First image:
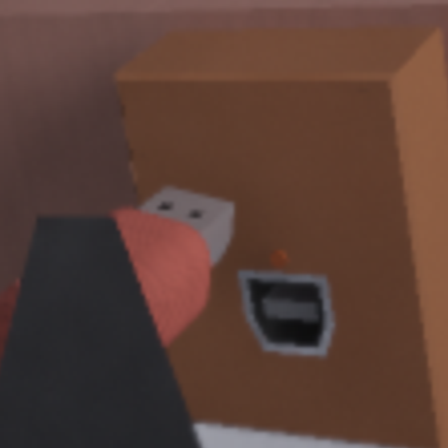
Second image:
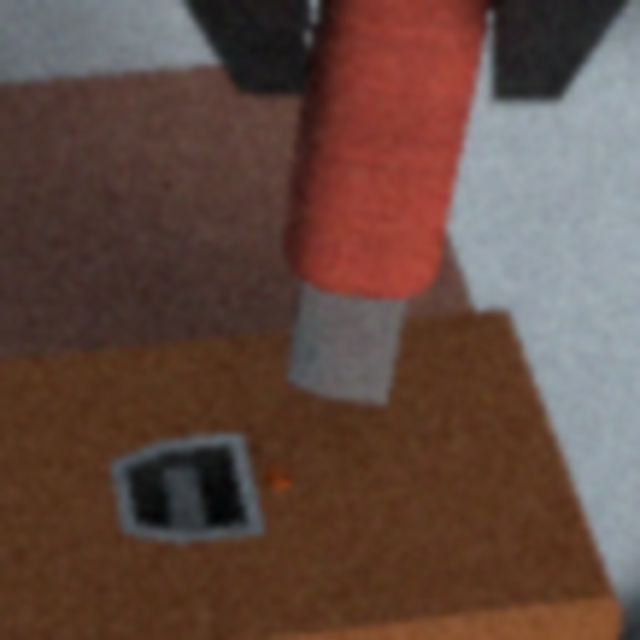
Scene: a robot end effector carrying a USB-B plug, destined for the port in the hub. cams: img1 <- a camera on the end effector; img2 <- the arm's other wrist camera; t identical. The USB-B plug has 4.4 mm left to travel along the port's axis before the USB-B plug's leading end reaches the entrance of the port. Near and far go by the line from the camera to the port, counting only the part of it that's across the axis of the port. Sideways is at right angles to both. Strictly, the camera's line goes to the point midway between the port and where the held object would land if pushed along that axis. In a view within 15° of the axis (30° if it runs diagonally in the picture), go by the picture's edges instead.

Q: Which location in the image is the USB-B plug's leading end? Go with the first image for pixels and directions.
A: [198, 224]

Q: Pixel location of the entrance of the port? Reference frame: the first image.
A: [288, 313]

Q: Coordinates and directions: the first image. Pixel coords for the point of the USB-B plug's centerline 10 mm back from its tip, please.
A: [161, 255]

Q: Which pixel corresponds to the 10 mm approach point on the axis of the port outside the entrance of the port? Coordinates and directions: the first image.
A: [253, 356]

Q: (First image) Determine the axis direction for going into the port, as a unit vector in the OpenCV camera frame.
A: [0.50, -0.30, 0.81]

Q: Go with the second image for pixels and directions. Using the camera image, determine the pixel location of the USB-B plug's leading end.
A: [337, 364]

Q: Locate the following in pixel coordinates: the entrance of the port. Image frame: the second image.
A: [185, 490]

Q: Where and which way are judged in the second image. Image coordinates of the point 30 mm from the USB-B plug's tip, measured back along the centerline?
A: [396, 36]

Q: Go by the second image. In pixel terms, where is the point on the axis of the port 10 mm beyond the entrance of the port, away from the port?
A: [182, 387]

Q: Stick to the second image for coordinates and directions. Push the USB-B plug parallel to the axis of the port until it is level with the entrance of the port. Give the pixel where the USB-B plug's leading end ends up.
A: [336, 408]

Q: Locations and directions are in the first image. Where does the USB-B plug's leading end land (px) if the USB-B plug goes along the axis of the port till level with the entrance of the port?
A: [214, 208]

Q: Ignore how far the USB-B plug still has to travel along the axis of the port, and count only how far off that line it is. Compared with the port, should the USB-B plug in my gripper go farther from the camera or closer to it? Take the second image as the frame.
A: It should go closer to the camera.

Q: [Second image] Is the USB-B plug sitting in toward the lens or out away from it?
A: out

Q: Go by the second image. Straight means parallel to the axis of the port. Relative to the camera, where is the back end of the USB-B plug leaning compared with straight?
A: Toward the camera

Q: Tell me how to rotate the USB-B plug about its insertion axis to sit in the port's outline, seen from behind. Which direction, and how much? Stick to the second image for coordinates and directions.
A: Counterclockwise, 13 degrees

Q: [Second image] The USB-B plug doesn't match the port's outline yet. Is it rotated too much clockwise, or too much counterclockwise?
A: It's rotated too much clockwise.

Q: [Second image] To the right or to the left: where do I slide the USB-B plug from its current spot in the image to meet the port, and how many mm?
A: To the left, 11.2 mm
